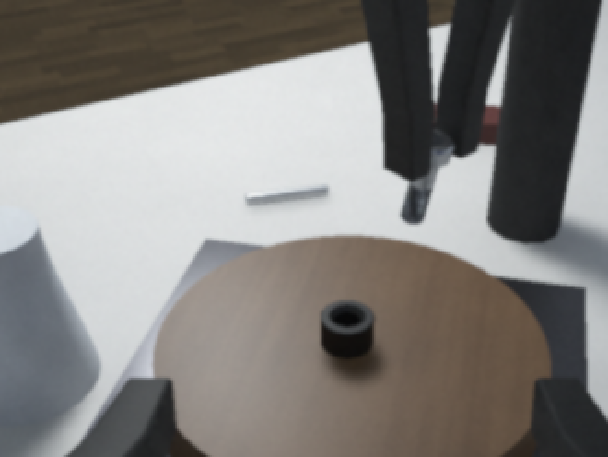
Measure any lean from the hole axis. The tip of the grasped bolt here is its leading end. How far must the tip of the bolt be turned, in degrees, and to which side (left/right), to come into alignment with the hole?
9.3 degrees, right
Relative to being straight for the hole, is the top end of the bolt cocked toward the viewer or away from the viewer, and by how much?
Toward the viewer, 7.4°
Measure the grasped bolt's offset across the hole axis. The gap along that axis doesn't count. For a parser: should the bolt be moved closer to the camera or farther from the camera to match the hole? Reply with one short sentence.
It should be moved farther from the camera.
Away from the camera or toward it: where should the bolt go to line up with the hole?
Away from it
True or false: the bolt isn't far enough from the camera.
True
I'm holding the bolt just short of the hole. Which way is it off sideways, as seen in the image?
Right.
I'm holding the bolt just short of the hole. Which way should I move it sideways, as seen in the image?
Left.
